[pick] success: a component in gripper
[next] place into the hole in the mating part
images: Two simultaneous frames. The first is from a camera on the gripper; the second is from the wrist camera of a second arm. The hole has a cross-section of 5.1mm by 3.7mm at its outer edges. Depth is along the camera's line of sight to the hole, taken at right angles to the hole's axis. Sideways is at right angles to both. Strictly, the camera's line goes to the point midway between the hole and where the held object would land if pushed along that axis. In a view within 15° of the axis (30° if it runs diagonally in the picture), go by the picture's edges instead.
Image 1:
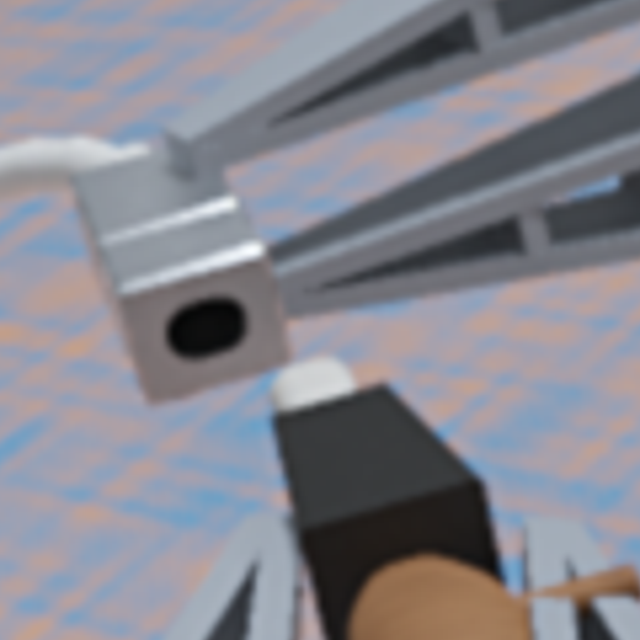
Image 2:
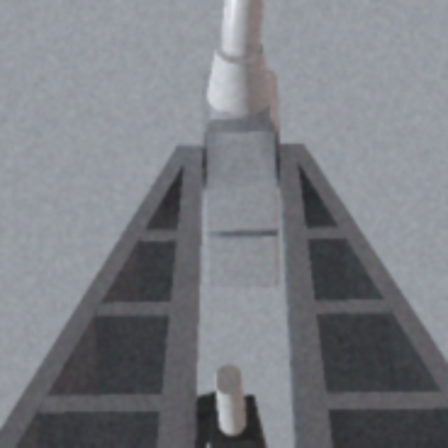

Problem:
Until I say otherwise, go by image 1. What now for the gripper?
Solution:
Tilt the component's rear end 3° toward the viewer, pivoting on its tip. Shift the component 3.6 mm to the left and 1.1 mm away from the viewer. Then slide it straight in.
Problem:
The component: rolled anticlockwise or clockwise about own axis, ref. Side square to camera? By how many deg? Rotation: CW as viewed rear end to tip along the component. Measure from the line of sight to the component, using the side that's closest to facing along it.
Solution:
Clockwise, 13°
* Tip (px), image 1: (309, 387)
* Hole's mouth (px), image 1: (206, 328)
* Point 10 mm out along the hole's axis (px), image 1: (236, 389)
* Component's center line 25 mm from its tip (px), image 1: (426, 613)
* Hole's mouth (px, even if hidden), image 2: (242, 257)
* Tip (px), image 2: (228, 379)
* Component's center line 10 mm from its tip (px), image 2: (234, 433)
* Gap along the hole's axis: 16.9 mm
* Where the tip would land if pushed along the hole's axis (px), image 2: (226, 279)
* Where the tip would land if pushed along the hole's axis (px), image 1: (252, 284)
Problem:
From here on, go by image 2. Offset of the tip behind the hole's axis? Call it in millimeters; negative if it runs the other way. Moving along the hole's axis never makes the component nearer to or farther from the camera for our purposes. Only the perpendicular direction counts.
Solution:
-3.3
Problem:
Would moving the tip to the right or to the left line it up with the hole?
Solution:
Right
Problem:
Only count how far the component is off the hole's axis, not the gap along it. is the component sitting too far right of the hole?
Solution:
no
